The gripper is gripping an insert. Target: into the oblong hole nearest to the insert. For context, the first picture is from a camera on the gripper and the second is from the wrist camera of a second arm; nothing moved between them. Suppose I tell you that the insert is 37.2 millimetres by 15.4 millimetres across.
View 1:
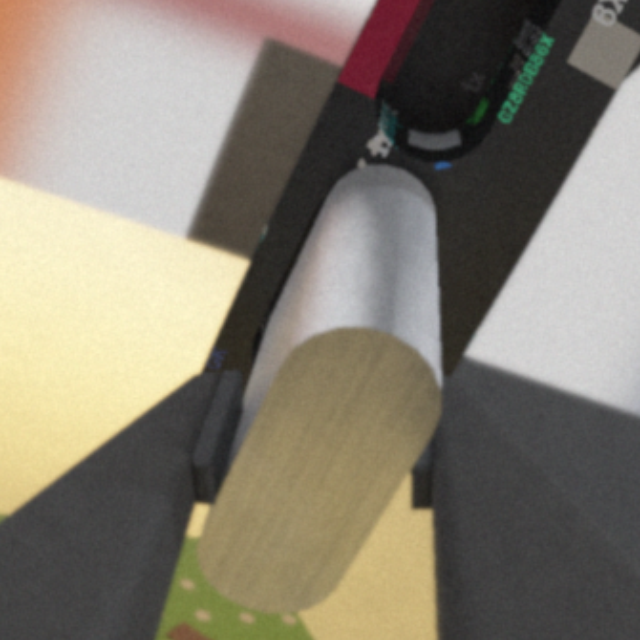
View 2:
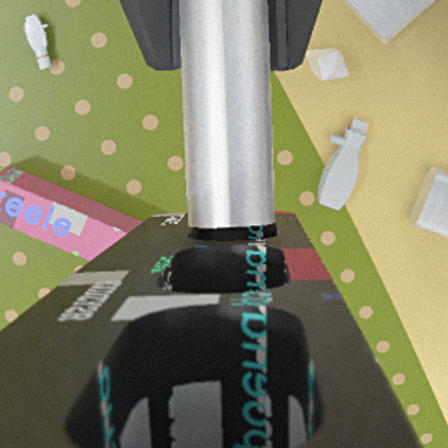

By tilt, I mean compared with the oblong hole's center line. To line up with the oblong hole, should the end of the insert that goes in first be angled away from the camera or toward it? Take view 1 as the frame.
away
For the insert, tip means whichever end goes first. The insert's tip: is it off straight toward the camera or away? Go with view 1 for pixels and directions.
Toward, by 3°.
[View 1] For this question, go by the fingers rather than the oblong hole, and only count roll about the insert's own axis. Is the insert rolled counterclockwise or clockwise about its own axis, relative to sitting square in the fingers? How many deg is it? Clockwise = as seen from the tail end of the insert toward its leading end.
clockwise, 25°
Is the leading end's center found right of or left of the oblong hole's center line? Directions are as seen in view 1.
right
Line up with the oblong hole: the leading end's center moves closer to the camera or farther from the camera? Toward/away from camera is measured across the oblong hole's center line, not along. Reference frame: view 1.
farther
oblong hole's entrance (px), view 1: (335, 297)
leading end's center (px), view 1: (347, 282)
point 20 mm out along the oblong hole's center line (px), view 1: (322, 356)
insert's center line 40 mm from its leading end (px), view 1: (318, 437)
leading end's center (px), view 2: (232, 220)
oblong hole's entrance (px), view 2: (234, 227)
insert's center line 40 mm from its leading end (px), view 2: (225, 18)
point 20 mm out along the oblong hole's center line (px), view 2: (232, 128)
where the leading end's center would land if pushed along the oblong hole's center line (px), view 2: (232, 230)
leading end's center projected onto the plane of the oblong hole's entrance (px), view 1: (348, 277)
